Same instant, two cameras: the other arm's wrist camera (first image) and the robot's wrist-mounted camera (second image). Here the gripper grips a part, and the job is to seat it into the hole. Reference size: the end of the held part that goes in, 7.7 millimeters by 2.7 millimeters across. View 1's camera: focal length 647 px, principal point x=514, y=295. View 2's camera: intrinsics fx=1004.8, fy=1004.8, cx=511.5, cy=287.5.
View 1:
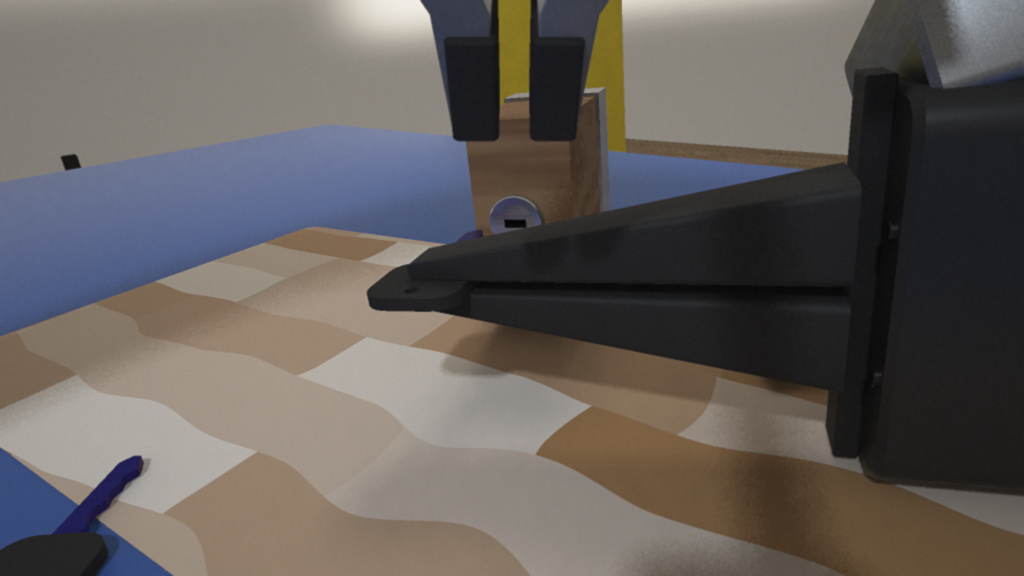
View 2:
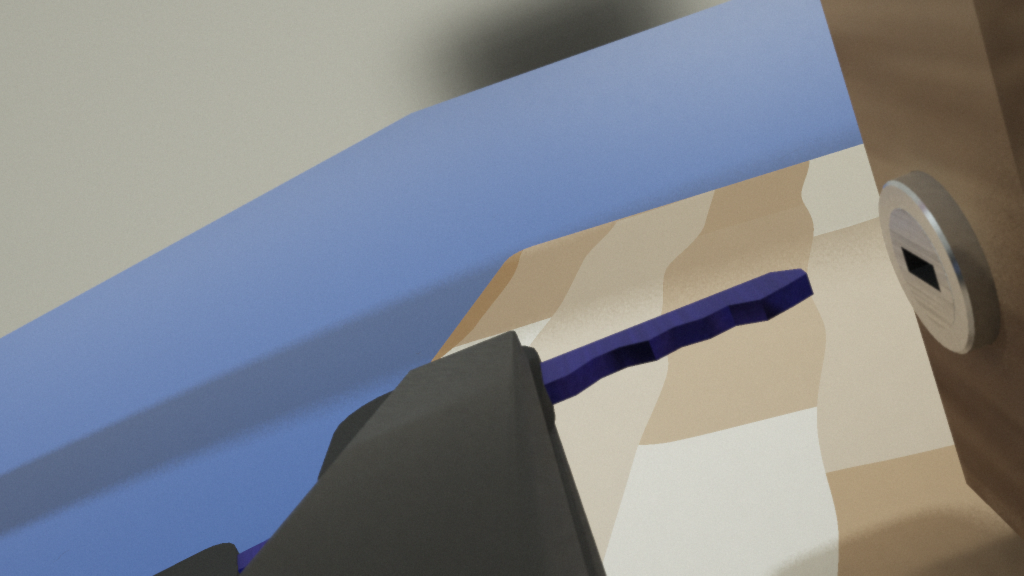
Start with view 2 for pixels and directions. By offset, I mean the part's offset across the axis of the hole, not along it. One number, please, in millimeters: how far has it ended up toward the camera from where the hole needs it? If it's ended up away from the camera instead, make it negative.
-9.7 mm
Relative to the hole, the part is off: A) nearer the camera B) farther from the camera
B
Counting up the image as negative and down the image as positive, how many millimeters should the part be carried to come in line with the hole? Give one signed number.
+3.2 mm
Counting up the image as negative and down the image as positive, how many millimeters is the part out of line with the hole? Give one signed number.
-3.2 mm
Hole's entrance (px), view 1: x=515, y=223
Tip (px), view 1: x=479, y=233
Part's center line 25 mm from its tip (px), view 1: x=453, y=258
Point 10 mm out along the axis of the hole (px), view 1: x=507, y=232
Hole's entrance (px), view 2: x=920, y=268
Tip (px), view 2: x=807, y=281
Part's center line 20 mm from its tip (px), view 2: x=645, y=344
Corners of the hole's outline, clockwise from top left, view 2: x=901, y=246, x=933, y=265, x=941, y=292, x=908, y=271
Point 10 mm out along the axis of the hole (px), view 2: x=830, y=303
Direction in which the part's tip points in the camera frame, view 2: [0.93, -0.37, -0.07]
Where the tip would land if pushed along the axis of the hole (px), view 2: x=884, y=251
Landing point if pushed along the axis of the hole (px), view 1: x=488, y=225
